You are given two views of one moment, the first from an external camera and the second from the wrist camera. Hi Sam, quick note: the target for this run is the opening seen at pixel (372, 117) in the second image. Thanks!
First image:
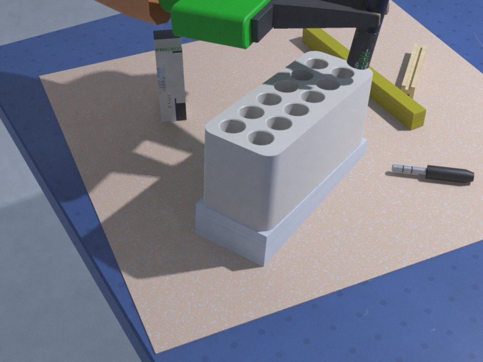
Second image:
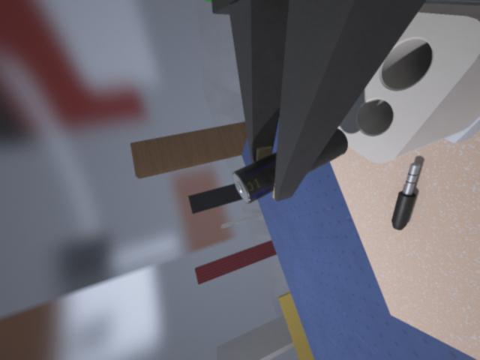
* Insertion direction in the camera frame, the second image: [0.91, -0.31, 0.28]
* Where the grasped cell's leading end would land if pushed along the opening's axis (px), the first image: x=355, y=80
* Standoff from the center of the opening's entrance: 1.47 cm
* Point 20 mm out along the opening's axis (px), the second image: x=345, y=125

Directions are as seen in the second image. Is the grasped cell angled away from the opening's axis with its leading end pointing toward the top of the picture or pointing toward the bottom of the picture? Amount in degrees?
Up, 7 degrees

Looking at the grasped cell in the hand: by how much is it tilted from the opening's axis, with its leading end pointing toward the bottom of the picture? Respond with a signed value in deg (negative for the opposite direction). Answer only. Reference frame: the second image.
-7
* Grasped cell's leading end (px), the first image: x=357, y=64
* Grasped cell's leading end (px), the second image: x=334, y=141
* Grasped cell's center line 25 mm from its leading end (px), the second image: x=301, y=157

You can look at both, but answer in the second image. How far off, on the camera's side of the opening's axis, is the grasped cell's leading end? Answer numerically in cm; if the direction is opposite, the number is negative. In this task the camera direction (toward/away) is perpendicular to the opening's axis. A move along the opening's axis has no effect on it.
-1.42
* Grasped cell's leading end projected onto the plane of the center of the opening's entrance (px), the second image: x=352, y=136
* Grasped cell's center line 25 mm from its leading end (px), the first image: x=365, y=36
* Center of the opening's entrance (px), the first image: x=342, y=72

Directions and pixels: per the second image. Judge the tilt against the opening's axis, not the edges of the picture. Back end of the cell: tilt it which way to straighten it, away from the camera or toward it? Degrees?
Toward the camera, 2°
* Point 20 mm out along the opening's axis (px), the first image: x=345, y=50
